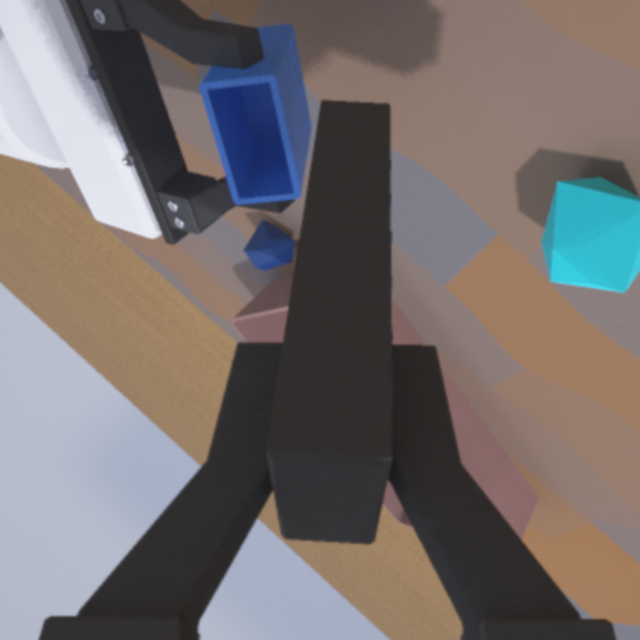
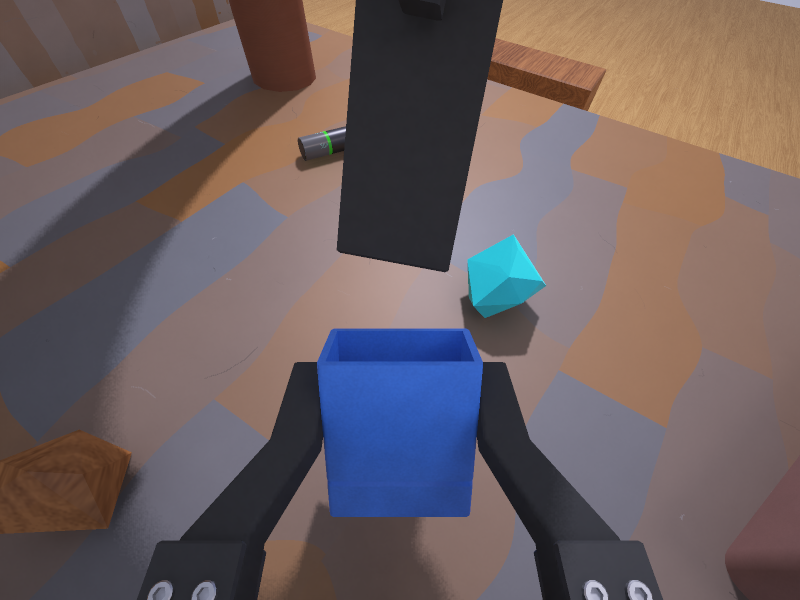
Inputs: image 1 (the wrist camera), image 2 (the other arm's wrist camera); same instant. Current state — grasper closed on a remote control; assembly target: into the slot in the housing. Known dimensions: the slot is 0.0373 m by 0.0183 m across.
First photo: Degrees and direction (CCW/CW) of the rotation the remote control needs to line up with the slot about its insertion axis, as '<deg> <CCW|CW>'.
9 CCW
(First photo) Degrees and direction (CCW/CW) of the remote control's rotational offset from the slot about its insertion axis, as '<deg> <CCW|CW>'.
9 CW
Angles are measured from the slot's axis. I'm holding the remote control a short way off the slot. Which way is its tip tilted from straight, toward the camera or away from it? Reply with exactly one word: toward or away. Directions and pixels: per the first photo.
toward
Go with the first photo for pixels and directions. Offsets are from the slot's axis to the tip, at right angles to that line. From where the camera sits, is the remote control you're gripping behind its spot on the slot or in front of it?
In front
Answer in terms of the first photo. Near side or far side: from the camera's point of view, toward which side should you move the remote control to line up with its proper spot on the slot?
Far side
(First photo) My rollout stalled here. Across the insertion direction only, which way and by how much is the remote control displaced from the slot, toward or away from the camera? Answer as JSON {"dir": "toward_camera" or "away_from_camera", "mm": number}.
{"dir": "toward_camera", "mm": 11.7}
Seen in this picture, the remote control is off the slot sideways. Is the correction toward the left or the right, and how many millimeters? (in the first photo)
Toward the left, 28.7 mm
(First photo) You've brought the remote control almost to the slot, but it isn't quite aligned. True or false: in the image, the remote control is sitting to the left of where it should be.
False
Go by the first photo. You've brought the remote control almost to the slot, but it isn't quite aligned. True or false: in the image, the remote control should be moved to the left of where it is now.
True
